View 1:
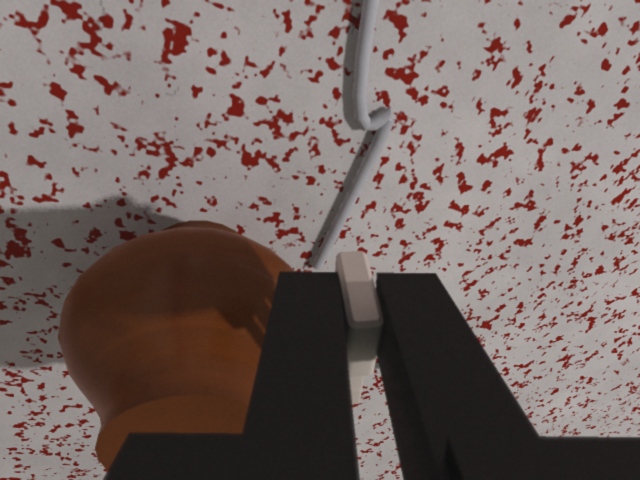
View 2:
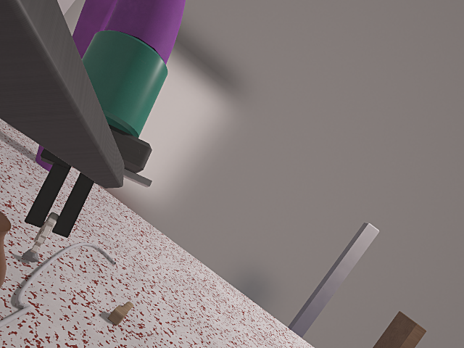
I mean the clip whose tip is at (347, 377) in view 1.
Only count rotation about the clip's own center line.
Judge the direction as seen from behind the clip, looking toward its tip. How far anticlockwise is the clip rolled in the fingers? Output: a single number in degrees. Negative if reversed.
6
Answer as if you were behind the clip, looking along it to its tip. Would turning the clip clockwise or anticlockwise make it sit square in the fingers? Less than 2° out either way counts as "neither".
clockwise
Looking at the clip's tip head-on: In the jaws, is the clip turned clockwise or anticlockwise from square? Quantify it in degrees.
clockwise, 6°
